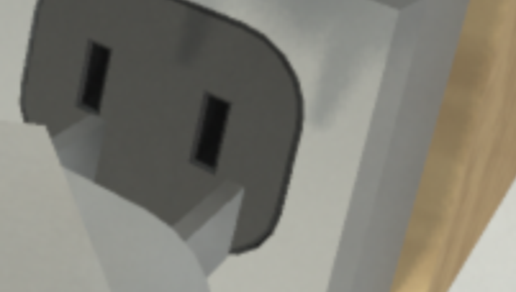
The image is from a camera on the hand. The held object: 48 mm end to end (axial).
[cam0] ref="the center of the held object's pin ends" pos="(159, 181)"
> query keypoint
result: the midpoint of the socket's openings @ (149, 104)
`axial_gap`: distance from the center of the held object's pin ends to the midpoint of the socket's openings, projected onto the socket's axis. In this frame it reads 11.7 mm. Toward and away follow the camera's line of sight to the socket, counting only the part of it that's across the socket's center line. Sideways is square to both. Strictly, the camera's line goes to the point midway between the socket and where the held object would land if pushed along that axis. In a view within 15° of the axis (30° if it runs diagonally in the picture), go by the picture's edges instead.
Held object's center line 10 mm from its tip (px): (102, 226)
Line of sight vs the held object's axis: 34°
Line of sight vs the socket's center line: 34°
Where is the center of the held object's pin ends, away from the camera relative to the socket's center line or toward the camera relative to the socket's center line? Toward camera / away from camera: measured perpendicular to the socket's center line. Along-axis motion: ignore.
Toward
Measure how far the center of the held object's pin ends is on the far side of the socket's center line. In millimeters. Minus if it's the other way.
-4
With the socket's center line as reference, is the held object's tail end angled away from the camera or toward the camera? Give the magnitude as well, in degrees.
Toward, 2°
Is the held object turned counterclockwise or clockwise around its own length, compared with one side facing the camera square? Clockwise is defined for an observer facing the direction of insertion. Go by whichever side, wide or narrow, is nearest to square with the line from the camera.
Counterclockwise
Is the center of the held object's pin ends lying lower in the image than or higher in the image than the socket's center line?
Lower
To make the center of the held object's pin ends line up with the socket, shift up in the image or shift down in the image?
Up
